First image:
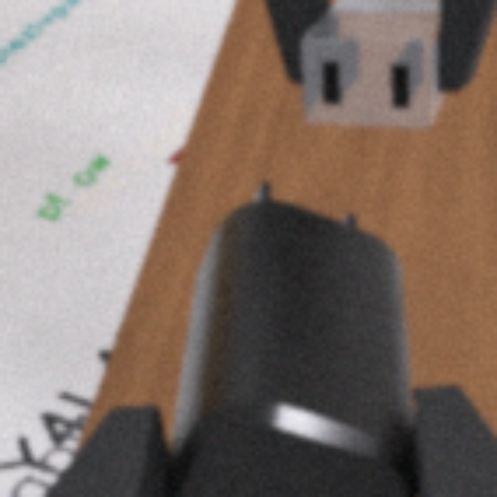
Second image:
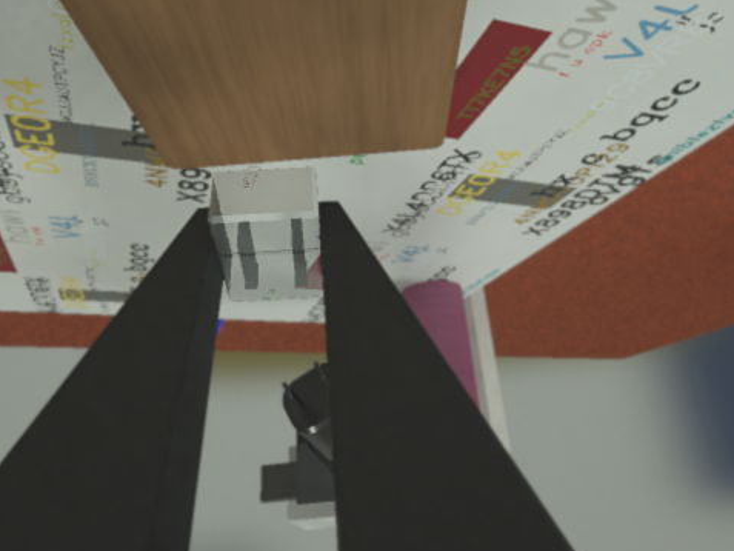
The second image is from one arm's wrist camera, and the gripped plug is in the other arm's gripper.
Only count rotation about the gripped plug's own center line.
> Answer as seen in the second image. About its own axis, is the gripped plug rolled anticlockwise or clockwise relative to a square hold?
Anticlockwise
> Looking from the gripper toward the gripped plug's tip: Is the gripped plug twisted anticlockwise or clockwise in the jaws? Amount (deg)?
27° clockwise
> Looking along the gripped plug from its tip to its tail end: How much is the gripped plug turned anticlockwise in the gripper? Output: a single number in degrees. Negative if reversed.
27
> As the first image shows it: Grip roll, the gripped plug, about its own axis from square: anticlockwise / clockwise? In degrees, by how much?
27° clockwise
